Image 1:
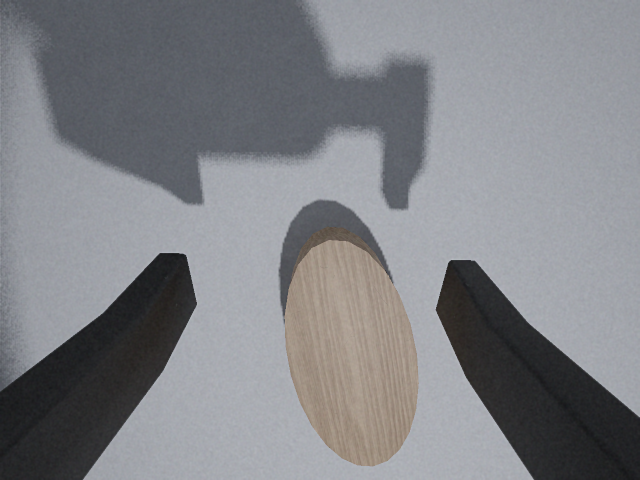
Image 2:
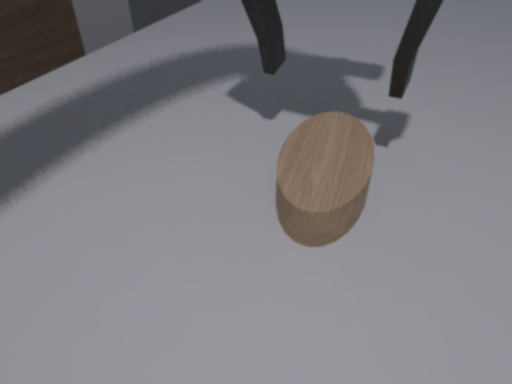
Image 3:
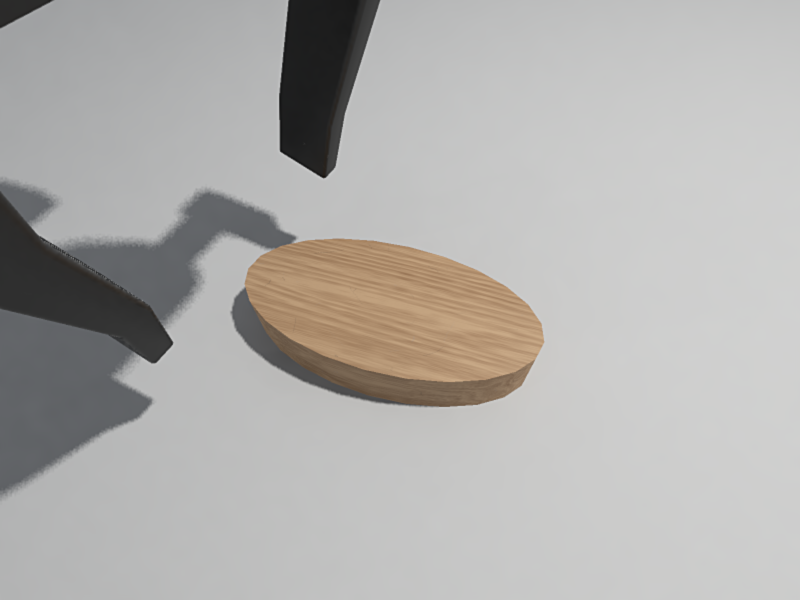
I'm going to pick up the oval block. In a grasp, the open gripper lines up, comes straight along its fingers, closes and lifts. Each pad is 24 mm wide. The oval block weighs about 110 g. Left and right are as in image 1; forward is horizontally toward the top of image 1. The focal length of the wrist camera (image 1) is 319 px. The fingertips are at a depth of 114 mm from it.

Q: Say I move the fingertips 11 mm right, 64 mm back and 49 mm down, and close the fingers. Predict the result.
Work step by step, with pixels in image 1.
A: Open fingertips: [258, 354] and [418, 358]
Their height above the table: 10 mm
Way in: clear.
The fingers overlap it by 21 mm from their tips.
Width at the pads: 65 mm
Once gripped, the pads press on it head-on.
Weight: about 110 g
Center of mass: [350, 348]
The pads can hold that.
Answer: It's held firmly, and lifts cleanly.
